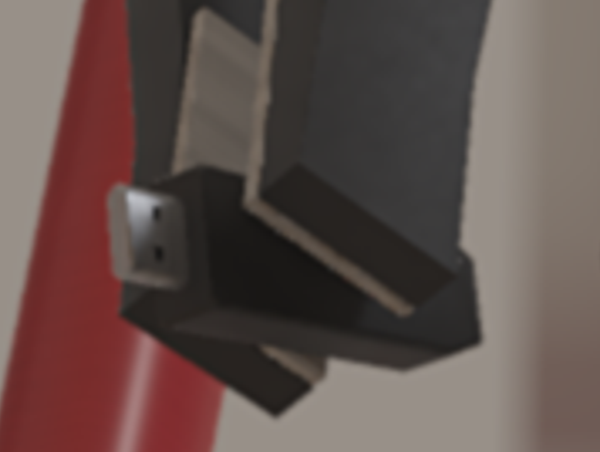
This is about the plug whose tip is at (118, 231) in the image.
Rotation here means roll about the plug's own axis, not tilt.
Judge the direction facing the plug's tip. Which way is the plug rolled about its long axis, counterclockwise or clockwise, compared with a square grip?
Clockwise
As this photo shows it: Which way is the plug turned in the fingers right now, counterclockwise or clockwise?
Clockwise
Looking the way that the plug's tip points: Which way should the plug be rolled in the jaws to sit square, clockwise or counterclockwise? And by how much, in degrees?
Clockwise, 17°
